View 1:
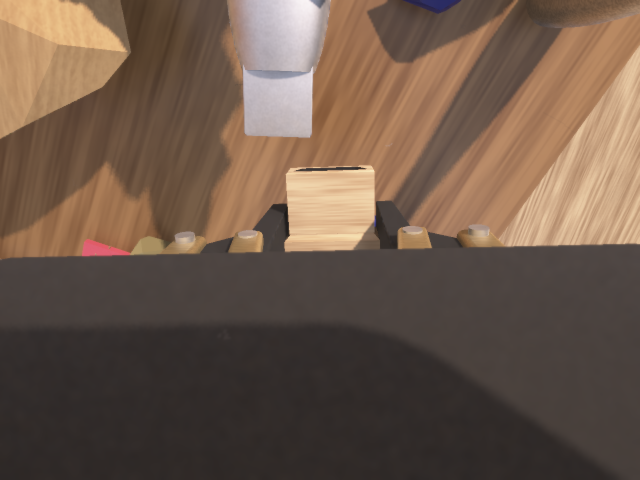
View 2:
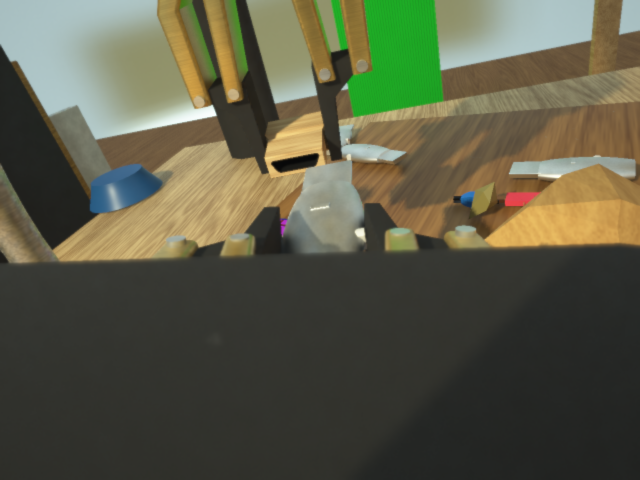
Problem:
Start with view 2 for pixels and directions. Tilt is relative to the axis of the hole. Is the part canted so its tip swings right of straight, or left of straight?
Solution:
Right
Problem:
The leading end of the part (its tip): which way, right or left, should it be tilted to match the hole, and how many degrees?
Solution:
Left, 4°
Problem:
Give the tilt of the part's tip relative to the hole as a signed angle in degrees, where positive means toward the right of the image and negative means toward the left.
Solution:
+4°
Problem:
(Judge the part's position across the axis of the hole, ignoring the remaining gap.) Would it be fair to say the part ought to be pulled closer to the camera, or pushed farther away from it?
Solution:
pushed
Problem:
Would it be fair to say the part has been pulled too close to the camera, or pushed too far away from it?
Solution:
pulled
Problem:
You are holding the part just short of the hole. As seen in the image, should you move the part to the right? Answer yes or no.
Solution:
No
